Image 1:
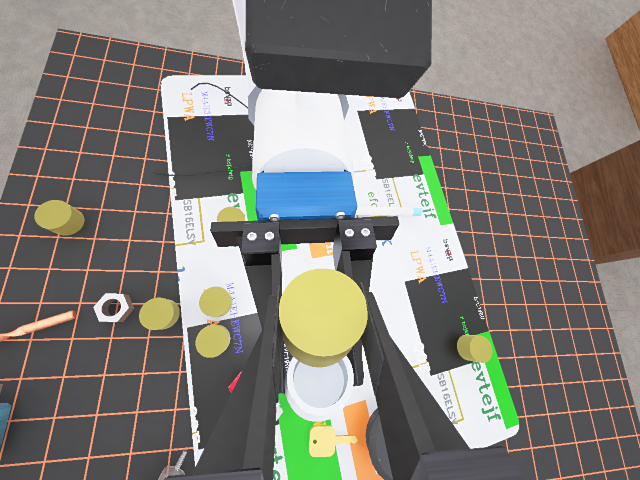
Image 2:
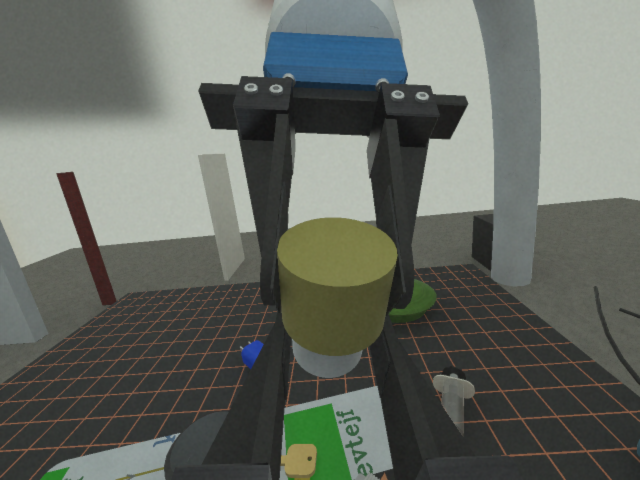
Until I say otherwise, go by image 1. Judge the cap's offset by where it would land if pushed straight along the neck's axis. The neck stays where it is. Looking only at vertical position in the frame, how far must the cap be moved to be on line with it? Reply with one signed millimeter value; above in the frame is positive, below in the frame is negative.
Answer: -17.1 mm

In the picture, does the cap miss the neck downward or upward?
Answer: It misses upward in the picture.

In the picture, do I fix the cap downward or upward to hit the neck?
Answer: Fix it downward in the picture.

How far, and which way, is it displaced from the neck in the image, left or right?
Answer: 0.9 mm left
